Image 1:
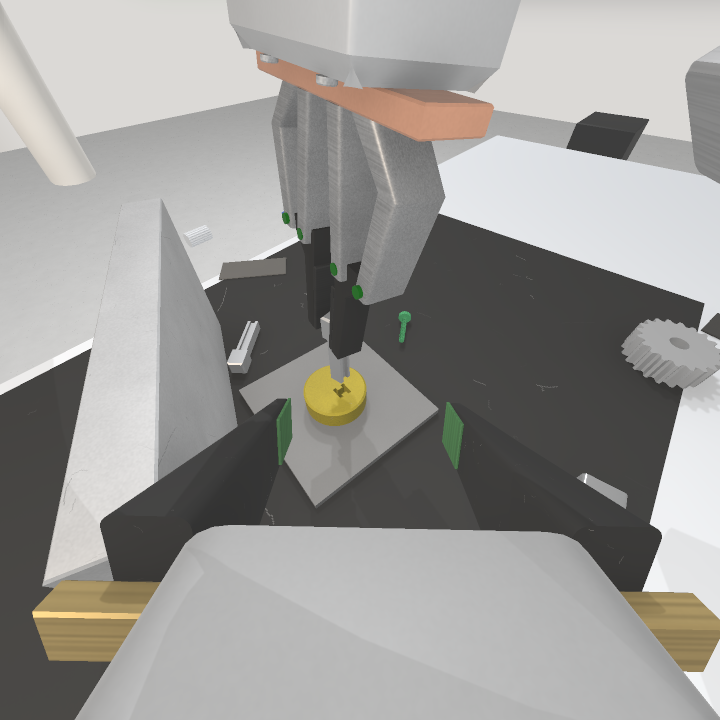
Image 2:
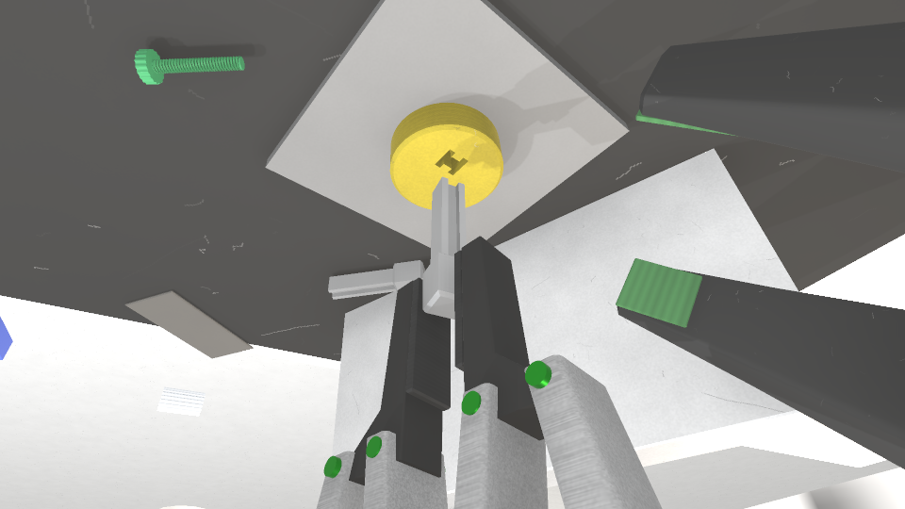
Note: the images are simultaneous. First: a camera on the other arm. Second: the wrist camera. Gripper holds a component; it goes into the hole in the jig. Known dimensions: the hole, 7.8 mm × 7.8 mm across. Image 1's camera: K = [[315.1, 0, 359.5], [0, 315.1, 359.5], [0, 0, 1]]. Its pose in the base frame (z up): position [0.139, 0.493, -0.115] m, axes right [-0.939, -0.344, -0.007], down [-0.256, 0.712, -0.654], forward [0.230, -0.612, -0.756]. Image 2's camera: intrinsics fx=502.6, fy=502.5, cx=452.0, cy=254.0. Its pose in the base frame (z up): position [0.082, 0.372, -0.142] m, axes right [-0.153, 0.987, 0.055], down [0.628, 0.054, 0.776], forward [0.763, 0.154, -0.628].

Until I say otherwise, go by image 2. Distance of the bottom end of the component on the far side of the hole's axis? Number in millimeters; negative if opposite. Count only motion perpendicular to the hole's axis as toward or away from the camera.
1

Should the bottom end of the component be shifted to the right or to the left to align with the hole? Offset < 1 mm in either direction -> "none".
right

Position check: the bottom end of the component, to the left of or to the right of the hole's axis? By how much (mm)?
left, 2 mm

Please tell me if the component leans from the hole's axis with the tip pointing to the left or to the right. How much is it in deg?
right, 3 degrees

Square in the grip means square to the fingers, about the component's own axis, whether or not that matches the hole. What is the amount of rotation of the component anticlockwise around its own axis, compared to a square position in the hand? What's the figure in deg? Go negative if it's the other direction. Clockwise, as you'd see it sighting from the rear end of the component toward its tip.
22

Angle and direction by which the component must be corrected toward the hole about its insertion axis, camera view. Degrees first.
15° clockwise

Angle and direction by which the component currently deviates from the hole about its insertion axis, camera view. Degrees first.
15° counterclockwise
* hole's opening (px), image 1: (342, 390)
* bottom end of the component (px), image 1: (340, 376)
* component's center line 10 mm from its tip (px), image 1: (339, 364)
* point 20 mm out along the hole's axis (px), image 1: (340, 369)
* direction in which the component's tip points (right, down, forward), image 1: [0.00, 0.69, 0.72]
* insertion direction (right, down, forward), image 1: [0.01, 0.65, 0.76]
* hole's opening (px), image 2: (451, 162)
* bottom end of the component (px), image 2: (448, 188)
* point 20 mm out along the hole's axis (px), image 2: (455, 206)
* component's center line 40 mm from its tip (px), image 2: (448, 295)
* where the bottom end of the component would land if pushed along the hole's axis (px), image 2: (446, 164)
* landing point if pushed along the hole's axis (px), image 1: (341, 388)
